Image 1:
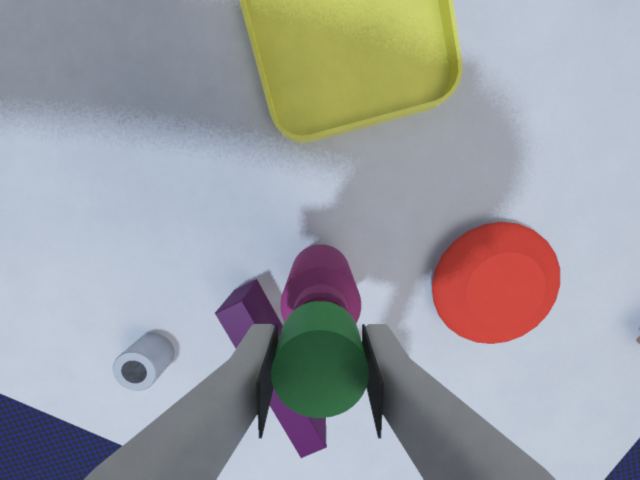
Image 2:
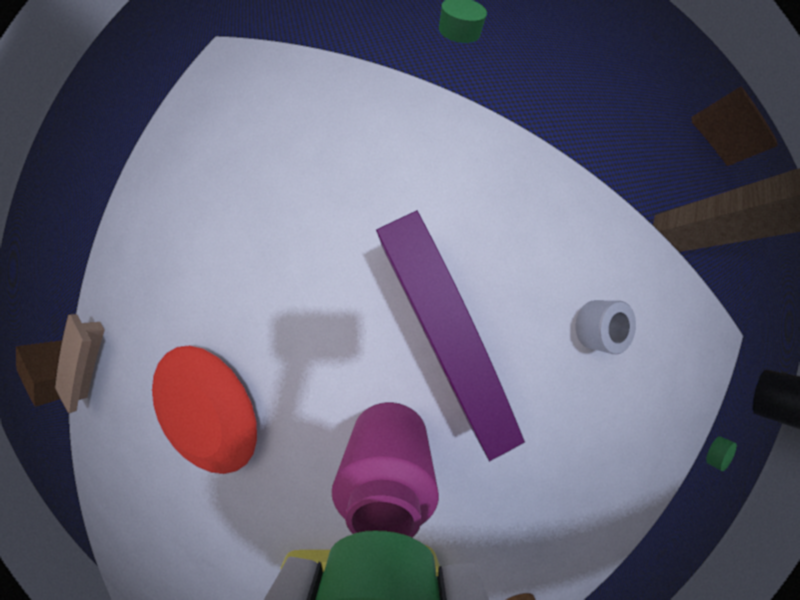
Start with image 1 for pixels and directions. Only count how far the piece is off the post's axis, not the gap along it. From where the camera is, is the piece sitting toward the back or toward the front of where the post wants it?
front

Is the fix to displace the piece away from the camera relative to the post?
Yes
